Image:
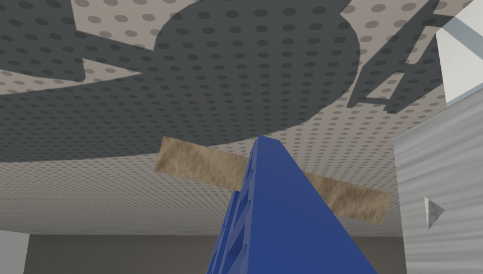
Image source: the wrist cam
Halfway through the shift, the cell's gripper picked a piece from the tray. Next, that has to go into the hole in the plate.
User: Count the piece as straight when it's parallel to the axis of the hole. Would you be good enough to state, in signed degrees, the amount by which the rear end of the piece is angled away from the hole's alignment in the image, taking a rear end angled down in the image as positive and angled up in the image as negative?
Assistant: -11°

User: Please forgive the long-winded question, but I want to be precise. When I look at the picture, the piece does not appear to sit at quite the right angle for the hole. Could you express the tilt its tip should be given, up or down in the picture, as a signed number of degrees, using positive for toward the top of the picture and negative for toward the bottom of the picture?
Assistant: +11°

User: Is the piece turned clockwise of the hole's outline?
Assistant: No.

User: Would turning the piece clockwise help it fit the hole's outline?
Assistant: Yes.

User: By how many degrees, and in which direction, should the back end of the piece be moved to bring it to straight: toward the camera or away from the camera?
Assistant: 3°, away from the camera

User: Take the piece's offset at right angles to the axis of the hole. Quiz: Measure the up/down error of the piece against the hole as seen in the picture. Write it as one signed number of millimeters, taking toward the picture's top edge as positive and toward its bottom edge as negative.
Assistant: +1.1 mm

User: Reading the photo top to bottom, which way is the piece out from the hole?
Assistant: Toward the top

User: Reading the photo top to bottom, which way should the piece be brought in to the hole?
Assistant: Toward the bottom
